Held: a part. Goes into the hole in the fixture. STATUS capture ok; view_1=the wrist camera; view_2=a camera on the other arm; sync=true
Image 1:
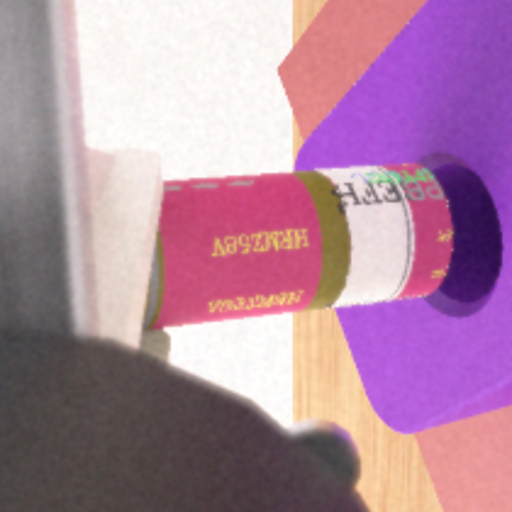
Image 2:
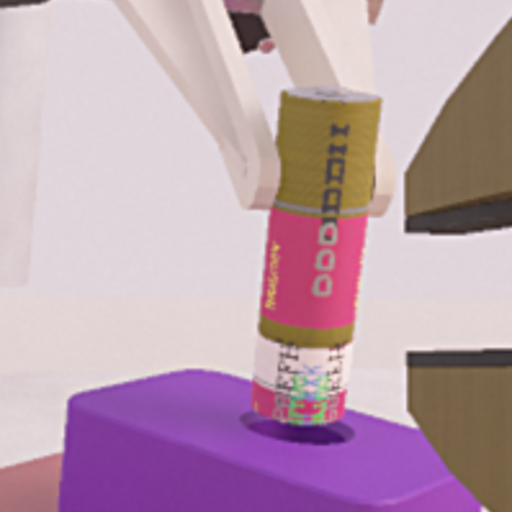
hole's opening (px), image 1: [446, 235]
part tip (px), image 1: [415, 230]
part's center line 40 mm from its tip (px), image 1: [178, 252]
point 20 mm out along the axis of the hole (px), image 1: [340, 256]
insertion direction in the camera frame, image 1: [0.88, -0.18, 0.44]
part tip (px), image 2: [296, 408]
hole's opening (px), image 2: [297, 426]
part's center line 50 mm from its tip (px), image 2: [320, 189]
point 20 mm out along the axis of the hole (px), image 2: [308, 341]
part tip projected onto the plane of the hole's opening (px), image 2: [294, 428]
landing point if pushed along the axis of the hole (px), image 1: [440, 225]

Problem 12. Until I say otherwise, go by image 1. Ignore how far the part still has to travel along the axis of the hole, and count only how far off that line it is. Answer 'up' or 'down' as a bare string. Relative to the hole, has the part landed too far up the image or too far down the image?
up

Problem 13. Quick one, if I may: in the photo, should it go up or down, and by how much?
Down, 1.8 mm

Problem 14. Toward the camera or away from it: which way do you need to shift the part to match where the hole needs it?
Toward

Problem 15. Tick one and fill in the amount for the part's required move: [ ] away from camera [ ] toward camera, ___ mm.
Toward camera, 1.1 mm

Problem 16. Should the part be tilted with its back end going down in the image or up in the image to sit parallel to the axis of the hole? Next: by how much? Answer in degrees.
down, 5°

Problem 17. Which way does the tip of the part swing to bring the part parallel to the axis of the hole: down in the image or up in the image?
up

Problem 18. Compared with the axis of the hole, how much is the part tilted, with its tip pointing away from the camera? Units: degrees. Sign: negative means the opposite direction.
-3

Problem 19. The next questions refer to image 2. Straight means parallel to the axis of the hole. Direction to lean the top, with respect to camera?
Away from the camera.

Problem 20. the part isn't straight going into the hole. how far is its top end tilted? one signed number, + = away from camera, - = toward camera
-5°
